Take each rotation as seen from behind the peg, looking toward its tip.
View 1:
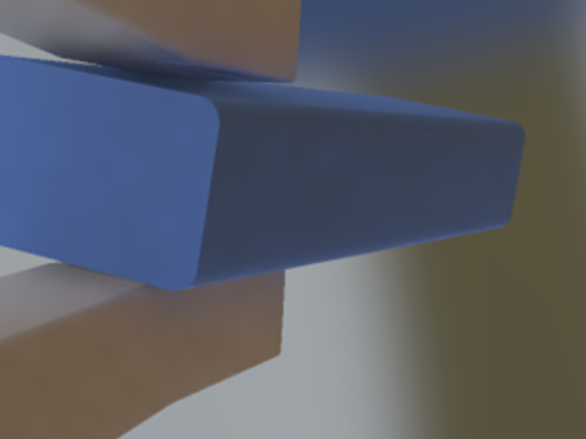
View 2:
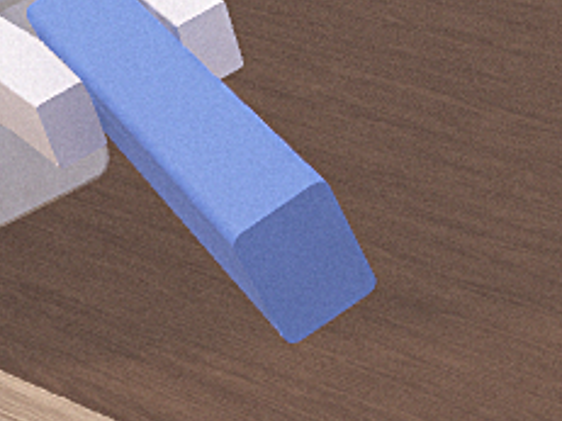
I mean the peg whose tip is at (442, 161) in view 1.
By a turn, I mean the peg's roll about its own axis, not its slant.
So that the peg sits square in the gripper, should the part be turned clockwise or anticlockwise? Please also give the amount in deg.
Anticlockwise, 8 degrees

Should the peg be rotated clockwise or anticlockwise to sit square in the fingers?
Anticlockwise
